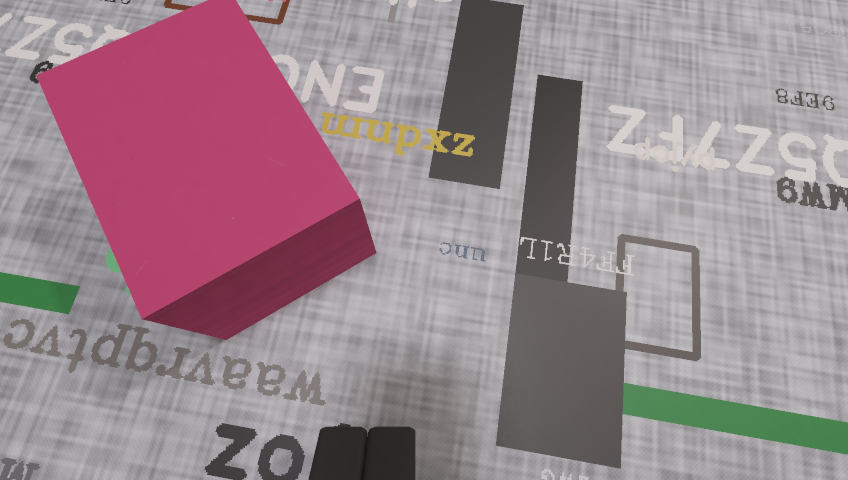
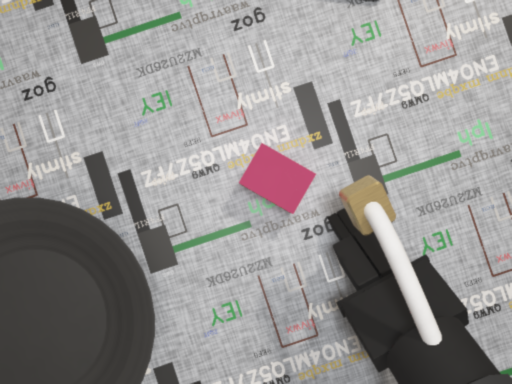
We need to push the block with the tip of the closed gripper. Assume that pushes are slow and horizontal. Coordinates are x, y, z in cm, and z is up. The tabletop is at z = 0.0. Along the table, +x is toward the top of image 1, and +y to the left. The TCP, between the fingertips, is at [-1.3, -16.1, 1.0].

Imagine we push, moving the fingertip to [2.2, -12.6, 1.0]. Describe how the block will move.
It slides, and turns clockwise by about 20° (seen from above).

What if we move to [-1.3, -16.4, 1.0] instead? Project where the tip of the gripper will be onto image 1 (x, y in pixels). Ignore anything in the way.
[387, 455]

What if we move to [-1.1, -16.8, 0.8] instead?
[407, 442]

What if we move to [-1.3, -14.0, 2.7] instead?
[243, 469]

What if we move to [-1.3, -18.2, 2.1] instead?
[477, 462]

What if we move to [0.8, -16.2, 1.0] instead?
[377, 350]
